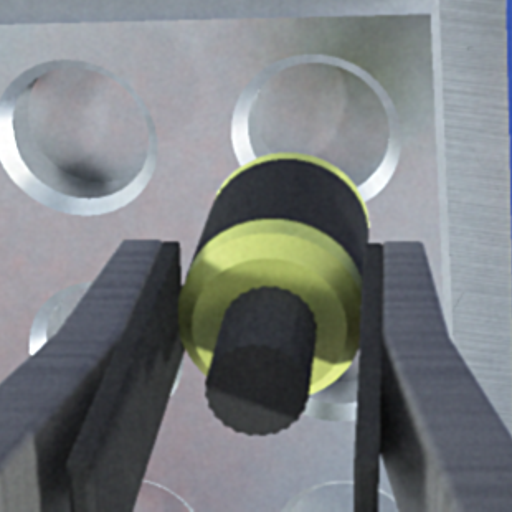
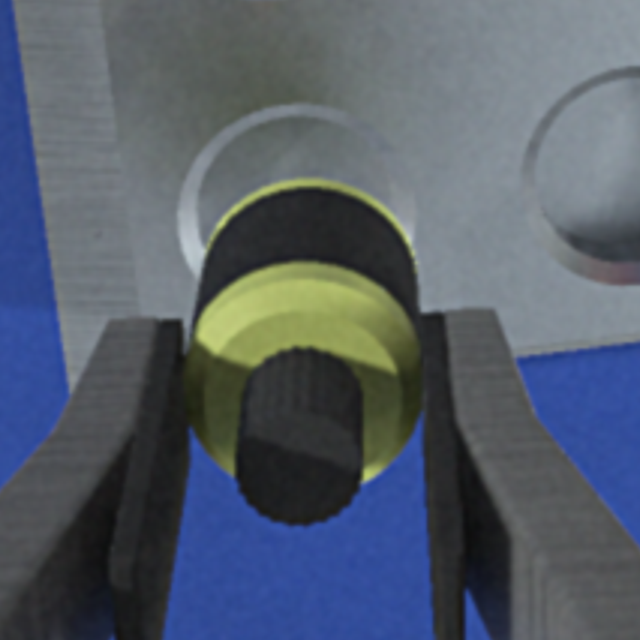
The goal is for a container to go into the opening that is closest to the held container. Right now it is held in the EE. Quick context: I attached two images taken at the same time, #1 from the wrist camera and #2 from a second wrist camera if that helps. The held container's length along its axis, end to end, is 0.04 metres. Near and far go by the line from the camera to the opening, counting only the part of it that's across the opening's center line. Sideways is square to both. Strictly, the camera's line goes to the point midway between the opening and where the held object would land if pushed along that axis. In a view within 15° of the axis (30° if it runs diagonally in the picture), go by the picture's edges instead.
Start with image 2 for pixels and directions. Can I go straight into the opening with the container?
Not yet. Tilt the container's tail end 6° right, pivoting on its leading end. Move the container 2.9 mm away from the camera. Then guide it straight in.
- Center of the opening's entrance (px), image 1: [316, 135]
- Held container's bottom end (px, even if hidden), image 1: [290, 220]
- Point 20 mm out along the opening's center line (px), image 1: [293, 191]
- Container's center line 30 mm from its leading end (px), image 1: [267, 338]
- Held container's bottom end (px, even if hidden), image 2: [310, 270]
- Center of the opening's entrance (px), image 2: [297, 217]
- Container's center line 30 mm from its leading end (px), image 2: [302, 412]
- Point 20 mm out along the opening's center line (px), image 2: [310, 286]
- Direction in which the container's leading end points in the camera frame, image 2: [-0.04, -0.33, 0.94]
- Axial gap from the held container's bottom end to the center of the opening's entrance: 22.8 mm
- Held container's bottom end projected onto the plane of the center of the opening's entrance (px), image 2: [295, 192]
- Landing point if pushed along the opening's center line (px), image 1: [317, 153]
